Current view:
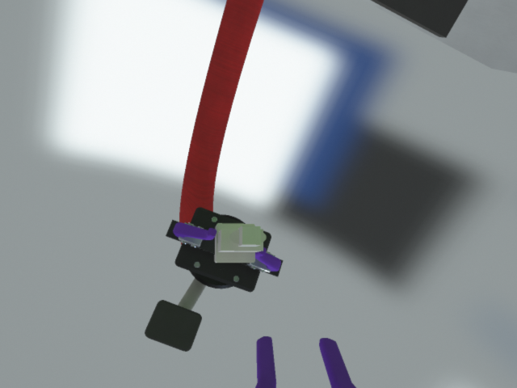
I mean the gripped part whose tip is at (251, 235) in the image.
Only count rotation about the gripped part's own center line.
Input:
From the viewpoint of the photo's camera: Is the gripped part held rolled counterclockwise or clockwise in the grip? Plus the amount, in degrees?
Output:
Counterclockwise, 19.5 degrees
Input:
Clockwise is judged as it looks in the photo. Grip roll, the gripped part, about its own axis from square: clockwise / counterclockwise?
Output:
Counterclockwise
